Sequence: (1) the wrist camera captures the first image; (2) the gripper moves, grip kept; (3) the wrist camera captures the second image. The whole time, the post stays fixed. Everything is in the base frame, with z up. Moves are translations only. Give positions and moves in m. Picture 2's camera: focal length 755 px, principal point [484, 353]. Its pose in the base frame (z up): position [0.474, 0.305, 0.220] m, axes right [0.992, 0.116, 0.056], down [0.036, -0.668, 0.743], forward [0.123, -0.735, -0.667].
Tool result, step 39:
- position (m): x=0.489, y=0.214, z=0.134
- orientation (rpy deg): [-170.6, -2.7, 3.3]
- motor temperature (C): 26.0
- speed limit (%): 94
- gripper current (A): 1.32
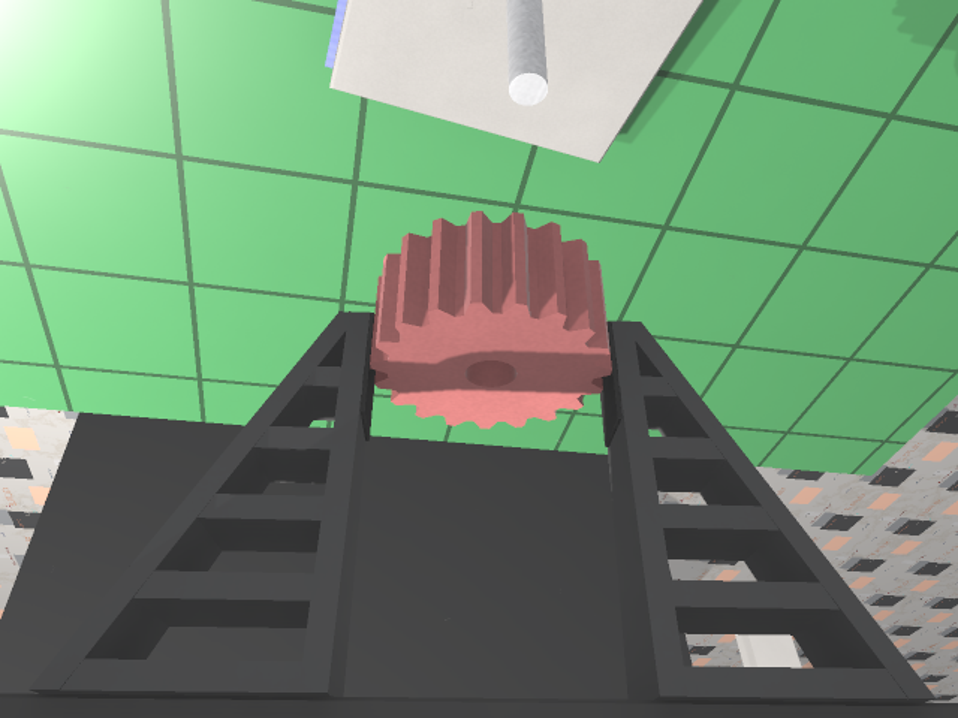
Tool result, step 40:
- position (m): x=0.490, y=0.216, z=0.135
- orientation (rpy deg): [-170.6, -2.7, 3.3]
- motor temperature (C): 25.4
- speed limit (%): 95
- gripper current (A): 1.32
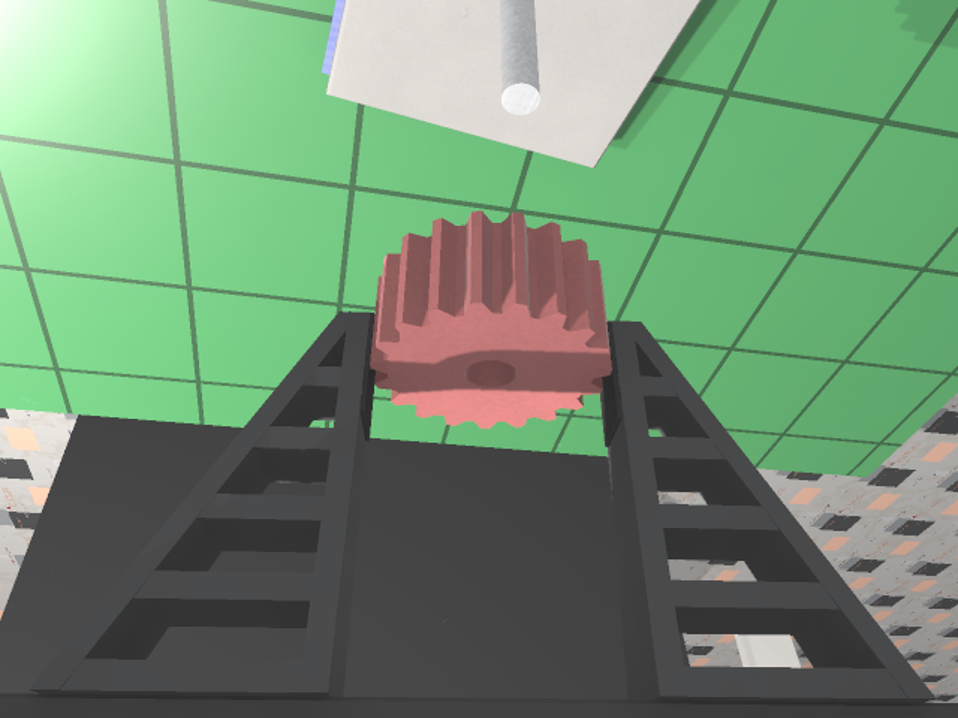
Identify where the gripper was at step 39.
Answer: x=0.489, y=0.214, z=0.134

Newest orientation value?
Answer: [-170.6, -2.7, 3.3]

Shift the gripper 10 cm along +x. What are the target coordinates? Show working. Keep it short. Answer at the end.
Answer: Now at x=0.490, y=0.216, z=0.135
Move by x=0.100, y=0.000, z=0.000
x: 0.490 + 0.100 = 0.590
y: 0.216 + 0.000 = 0.216
z: 0.135 + 0.000 = 0.135
Answer: x=0.590, y=0.216, z=0.135
